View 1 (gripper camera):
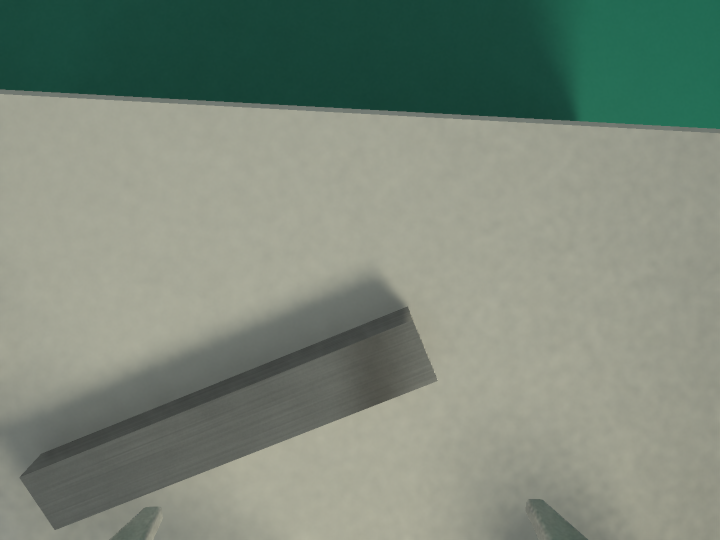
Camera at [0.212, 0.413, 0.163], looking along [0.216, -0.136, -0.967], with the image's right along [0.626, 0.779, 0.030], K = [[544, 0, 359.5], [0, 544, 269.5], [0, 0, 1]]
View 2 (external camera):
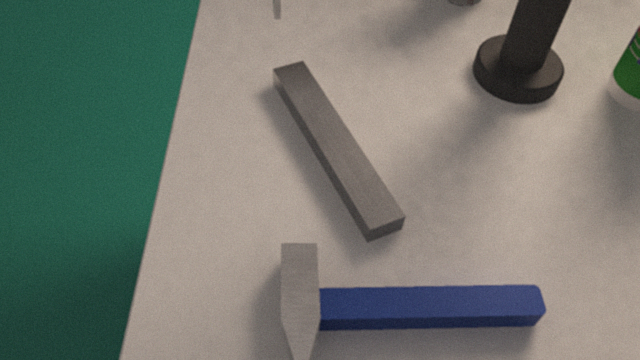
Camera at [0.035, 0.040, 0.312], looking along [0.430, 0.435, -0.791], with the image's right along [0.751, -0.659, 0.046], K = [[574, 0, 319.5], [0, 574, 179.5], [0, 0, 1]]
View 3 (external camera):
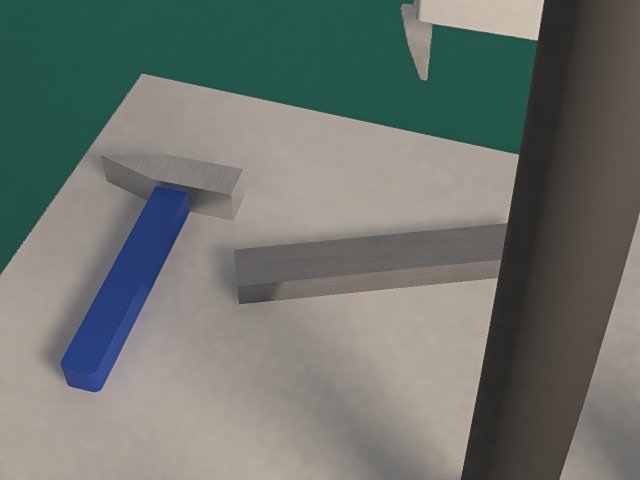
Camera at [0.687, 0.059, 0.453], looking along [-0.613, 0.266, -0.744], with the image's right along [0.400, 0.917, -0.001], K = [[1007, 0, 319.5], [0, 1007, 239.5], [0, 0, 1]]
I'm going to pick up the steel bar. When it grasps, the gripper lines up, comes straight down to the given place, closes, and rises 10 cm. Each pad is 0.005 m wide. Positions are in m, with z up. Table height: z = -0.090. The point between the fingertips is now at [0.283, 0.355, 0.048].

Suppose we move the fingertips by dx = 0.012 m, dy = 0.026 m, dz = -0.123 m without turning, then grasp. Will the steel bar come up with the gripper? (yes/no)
no

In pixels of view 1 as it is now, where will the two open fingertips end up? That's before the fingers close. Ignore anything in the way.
[307, 315] and [500, 313]

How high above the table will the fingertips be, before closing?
0.014 m
